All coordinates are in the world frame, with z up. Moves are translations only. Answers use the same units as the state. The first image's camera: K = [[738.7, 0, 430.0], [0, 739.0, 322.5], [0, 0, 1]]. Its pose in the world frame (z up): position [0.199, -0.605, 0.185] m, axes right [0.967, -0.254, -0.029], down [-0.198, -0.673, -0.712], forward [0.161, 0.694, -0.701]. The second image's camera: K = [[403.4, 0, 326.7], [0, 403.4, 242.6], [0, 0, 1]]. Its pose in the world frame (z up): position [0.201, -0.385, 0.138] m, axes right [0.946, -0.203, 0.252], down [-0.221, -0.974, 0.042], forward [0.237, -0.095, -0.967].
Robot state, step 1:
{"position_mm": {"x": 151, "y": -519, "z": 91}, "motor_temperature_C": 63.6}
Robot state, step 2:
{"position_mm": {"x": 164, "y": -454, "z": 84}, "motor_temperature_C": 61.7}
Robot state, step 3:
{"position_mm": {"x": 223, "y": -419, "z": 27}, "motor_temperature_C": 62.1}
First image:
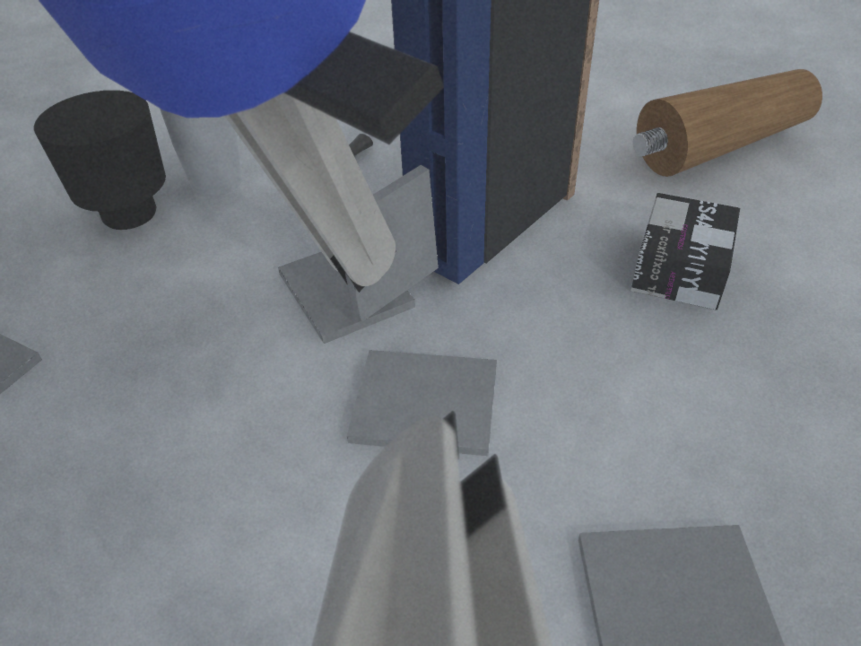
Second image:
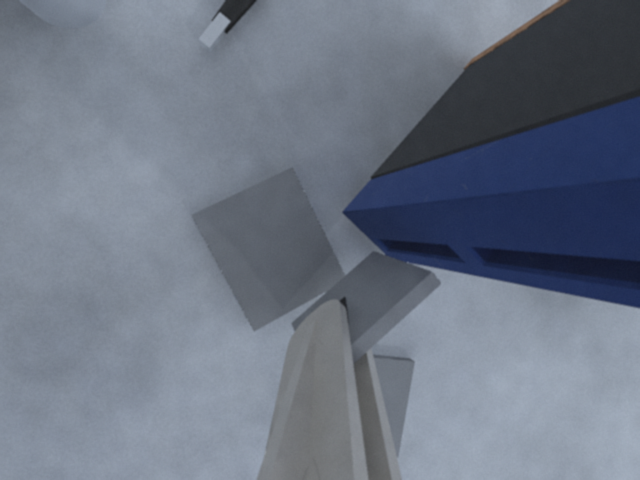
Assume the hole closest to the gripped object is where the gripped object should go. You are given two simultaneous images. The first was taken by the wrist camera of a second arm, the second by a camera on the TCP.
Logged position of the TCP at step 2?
{"x": 164, "y": -454, "z": 84}
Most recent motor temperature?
62.1 C
